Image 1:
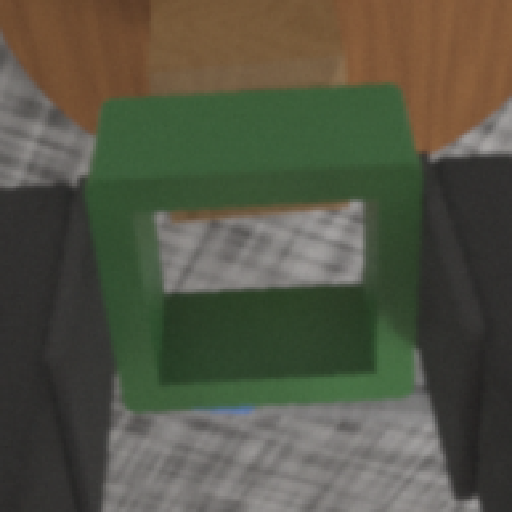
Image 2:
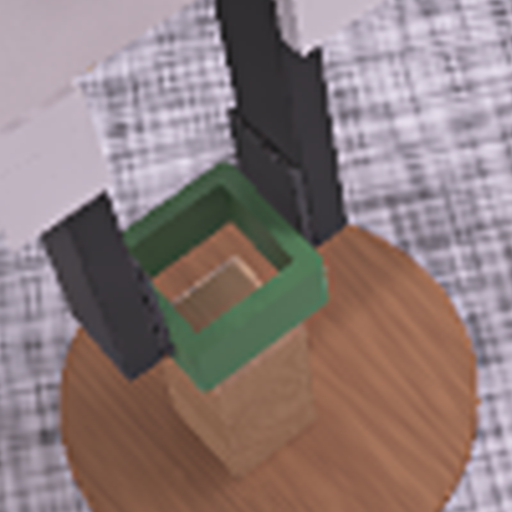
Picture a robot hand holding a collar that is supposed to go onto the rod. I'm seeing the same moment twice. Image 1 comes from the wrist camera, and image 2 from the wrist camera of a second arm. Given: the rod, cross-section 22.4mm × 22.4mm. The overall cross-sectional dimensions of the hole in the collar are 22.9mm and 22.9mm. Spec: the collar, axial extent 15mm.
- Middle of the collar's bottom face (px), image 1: (258, 209)
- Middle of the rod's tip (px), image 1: (254, 154)
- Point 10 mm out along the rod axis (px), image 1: (258, 208)
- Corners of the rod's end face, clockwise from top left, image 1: (166, 95), (329, 81), (335, 207), (185, 220)
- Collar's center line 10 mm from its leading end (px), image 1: (260, 268)
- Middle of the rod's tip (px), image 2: (225, 318)
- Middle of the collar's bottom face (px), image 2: (220, 293)
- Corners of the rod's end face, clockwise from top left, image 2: (160, 315), (232, 261), (290, 322), (218, 377)
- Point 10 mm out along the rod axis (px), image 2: (220, 294)
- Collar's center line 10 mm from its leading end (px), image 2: (212, 268)
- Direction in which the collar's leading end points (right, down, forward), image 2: [0.06, 0.58, 0.81]
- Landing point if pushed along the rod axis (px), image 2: (225, 318)
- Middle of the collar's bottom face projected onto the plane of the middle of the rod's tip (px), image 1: (254, 153)

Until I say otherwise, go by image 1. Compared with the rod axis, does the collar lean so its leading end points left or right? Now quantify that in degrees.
1.5 degrees right

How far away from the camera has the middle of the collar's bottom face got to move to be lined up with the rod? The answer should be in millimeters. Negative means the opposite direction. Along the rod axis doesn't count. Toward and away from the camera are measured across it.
0.1

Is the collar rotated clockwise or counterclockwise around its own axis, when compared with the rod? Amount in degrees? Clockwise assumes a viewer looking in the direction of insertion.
1.3 degrees clockwise

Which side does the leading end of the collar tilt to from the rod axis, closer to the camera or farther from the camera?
Farther

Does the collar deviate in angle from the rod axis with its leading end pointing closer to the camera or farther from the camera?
Farther
